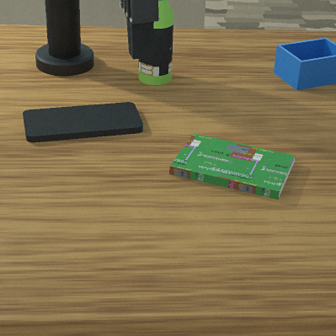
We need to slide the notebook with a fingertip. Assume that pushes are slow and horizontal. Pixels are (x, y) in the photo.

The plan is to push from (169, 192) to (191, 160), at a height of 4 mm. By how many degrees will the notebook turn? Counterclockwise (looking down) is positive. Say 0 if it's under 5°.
-25
